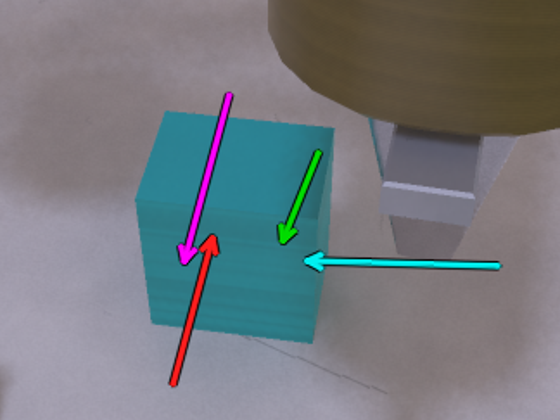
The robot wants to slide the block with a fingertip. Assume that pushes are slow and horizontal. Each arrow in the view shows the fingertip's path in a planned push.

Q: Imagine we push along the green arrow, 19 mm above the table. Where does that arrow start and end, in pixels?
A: From (318, 152) to (282, 241)

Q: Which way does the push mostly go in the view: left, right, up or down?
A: down

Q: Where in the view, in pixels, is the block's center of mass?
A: (240, 229)

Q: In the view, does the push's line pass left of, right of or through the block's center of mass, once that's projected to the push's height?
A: Right of it

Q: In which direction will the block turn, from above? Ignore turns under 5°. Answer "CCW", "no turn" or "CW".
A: CW
